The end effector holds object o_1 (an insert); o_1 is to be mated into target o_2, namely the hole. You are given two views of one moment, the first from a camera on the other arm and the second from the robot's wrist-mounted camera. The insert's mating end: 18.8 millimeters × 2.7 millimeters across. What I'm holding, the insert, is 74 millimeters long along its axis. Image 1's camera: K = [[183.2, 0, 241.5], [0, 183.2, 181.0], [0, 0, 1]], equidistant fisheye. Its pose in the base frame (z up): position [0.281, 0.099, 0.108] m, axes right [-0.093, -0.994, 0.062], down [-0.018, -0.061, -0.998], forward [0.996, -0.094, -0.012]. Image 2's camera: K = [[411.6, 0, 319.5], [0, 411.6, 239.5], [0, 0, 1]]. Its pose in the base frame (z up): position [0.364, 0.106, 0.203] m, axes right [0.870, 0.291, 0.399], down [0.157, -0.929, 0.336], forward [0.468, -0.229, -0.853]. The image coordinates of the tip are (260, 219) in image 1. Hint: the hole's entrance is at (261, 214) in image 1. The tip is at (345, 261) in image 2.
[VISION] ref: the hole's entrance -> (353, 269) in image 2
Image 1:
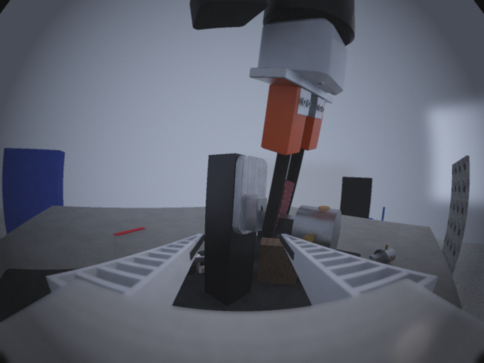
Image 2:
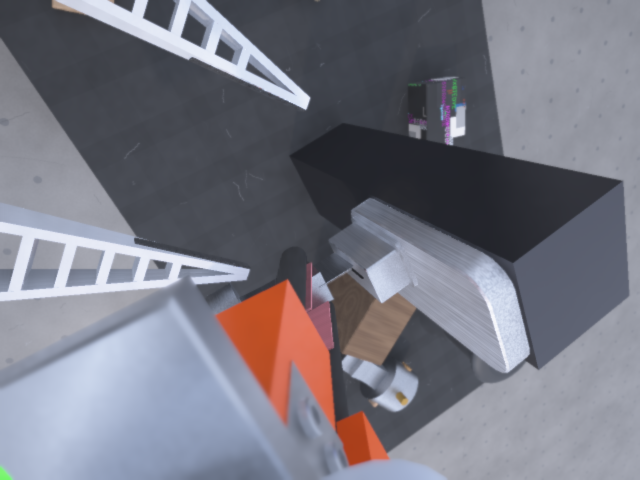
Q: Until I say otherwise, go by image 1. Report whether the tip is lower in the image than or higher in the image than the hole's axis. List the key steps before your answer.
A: Tip at (260, 219), hole at (261, 214)
Gap along the axis ≈ 0.3 mm
Pushed straight in, it lands at (259, 219)
Its miss has a component of 4.9 px down in the image
Scale that way ≈ 1.03 px/mm
Offset = 4.9 / 1.03 = 4.8 mm
Answer: lower
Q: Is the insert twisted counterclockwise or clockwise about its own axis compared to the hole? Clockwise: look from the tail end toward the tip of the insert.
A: counterclockwise
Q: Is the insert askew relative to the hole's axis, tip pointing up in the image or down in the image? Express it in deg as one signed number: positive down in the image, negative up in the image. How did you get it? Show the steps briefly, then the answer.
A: Tip at (260, 219)
50 mm back along its center line: (308, 229)
If it were straight, that would be at (309, 229)
The difference has a component of 0.9 px down in the image
At about 1.21 px/mm, that's 0.9 / 1.21 = 0.7 mm
Its tail end leans asin(0.7 / 50) = 1° that way, so its tip points up in the image
Answer: -1
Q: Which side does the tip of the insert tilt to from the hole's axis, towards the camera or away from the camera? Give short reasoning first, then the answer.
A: If it were straight, the insert would be seen about 58° from end-on
It's seen about 55° from end-on
Its tail end leans 58 - 55 = 3° towards the camera, so its tip points away from the camera
Answer: away
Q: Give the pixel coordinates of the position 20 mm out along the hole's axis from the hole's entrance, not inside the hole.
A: (279, 218)
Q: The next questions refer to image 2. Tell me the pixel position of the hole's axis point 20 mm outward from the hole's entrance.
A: (310, 299)
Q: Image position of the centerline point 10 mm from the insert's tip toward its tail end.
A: (323, 274)
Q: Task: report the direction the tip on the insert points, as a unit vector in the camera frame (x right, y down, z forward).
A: [0.84, -0.50, 0.19]
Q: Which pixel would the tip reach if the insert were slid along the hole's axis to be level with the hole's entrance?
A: (345, 261)
